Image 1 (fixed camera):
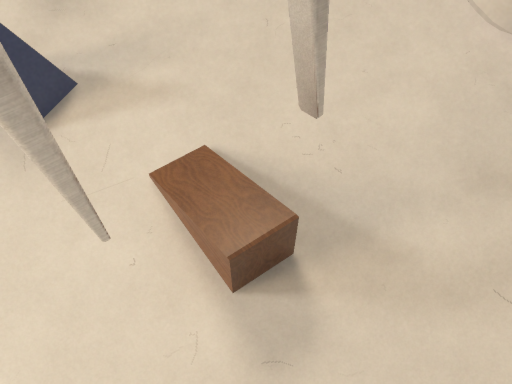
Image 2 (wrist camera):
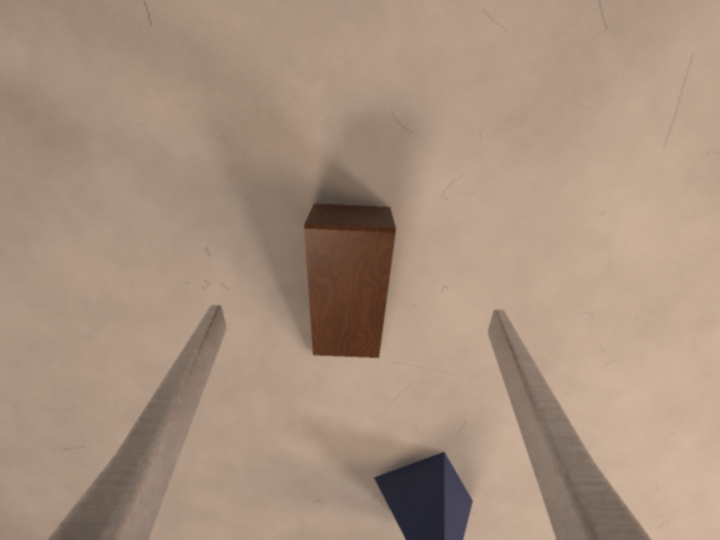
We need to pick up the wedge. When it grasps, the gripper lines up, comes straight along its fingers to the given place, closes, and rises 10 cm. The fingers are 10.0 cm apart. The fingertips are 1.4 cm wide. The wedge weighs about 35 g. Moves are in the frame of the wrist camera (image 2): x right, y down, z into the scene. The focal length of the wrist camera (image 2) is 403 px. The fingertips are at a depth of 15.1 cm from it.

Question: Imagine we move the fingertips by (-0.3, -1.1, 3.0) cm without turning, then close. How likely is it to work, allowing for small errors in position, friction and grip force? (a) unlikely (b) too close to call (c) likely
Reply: b
